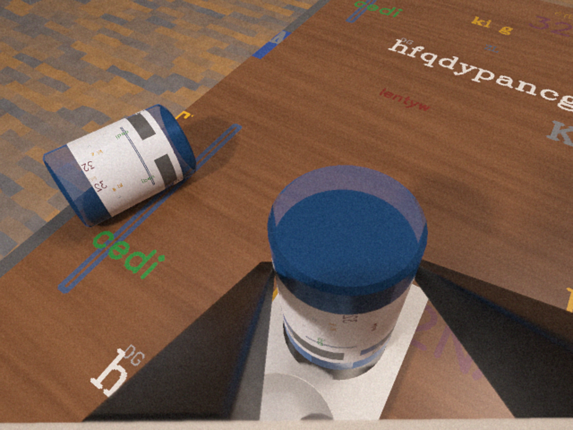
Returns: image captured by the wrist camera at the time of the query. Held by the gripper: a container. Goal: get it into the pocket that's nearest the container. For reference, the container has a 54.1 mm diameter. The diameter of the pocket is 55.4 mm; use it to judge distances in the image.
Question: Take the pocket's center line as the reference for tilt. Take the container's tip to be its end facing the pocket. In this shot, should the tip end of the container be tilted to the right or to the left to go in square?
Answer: It should be tilted to the left.
